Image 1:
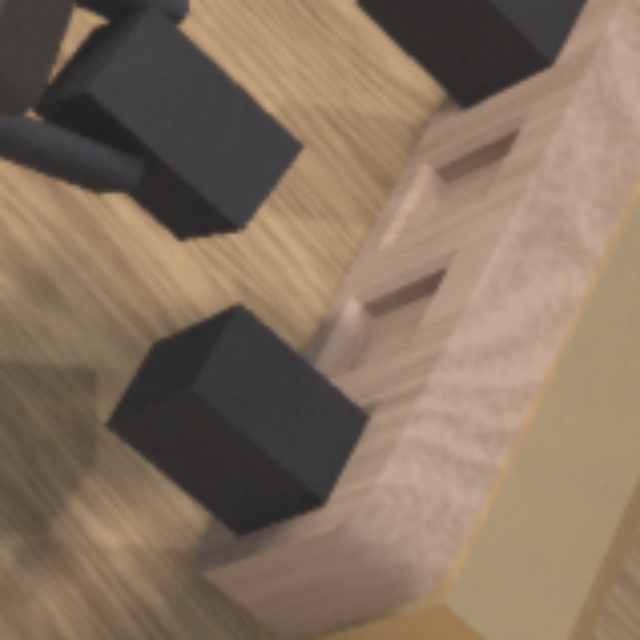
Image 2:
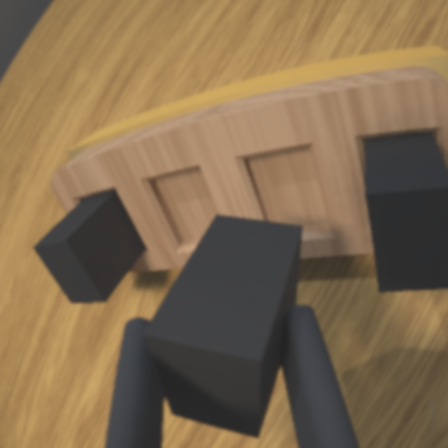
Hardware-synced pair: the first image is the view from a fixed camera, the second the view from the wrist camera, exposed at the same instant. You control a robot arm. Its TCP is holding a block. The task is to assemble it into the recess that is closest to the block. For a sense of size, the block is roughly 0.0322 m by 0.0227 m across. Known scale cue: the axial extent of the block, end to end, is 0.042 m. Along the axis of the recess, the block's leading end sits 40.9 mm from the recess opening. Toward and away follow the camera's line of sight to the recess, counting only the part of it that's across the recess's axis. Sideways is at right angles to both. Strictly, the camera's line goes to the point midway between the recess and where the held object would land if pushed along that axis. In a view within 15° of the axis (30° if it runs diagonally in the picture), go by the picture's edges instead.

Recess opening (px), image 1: (378, 320)
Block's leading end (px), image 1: (241, 195)
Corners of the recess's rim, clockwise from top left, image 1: (354, 299), (450, 256), (405, 342), (308, 382)
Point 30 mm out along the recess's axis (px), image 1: (278, 229)
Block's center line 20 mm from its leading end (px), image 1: (170, 130)
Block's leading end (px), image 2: (259, 267)
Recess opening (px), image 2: (286, 197)
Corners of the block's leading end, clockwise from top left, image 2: (216, 213), (302, 225), (295, 314), (224, 301)
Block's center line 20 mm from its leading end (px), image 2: (238, 319)
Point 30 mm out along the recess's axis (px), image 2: (268, 245)
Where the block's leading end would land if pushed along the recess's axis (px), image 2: (286, 197)
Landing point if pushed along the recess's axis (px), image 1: (379, 320)

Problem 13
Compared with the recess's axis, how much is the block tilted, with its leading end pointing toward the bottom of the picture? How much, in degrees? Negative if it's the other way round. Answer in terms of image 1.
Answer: 0.0

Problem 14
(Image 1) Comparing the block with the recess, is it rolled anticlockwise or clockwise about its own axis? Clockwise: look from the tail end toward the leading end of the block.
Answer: Clockwise

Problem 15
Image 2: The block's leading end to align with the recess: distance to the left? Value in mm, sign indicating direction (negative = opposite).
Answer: -0.1
